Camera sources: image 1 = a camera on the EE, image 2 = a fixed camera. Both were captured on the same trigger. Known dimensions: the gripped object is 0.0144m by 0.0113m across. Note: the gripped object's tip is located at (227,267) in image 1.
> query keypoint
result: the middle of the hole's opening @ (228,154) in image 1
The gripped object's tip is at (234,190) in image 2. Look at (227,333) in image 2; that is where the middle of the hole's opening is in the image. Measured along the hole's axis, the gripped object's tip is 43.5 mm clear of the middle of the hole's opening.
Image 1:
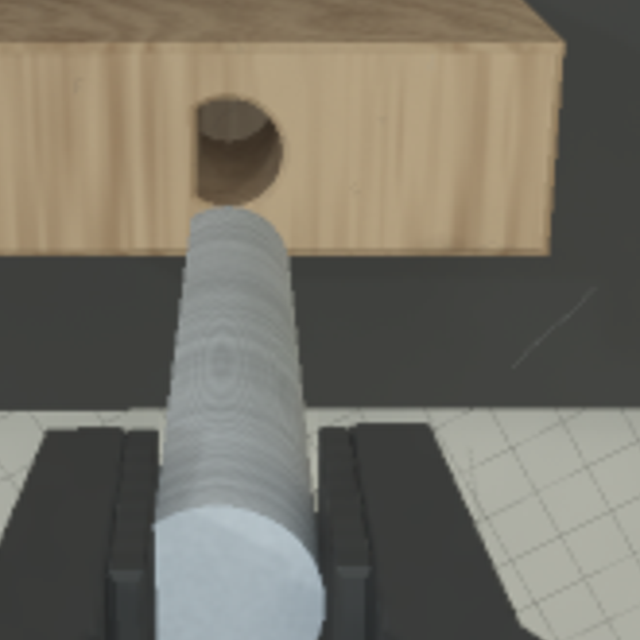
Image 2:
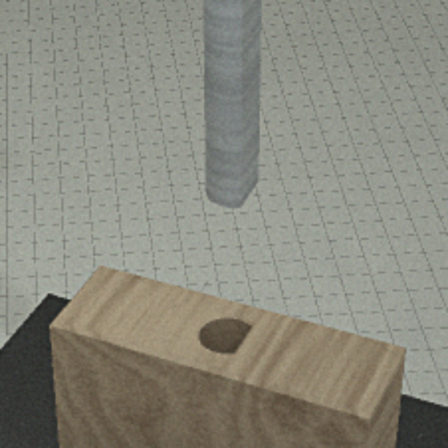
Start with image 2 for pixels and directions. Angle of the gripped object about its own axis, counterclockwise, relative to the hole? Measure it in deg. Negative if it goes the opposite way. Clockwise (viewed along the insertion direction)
0.7
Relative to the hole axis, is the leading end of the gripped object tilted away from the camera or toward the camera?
Away
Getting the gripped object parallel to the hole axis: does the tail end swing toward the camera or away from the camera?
Away
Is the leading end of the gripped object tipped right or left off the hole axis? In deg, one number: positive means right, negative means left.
0.7
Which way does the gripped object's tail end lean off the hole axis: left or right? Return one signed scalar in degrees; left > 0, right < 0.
0.7
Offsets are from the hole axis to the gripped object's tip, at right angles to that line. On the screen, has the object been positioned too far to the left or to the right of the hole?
It has been positioned too far to the right.
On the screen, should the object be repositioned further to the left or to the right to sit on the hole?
It should be repositioned further to the left.
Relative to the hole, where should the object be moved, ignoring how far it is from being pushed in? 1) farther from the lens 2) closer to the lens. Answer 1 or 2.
2
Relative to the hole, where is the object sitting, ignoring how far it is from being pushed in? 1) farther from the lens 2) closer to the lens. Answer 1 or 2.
1
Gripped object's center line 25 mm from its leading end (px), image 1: (225,326)
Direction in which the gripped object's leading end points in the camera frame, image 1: [0.00, -0.36, 0.93]
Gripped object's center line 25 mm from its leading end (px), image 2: (234,105)
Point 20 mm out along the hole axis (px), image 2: (228,272)
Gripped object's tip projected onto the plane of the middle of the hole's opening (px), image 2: (232,327)
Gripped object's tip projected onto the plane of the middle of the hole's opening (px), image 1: (227,175)
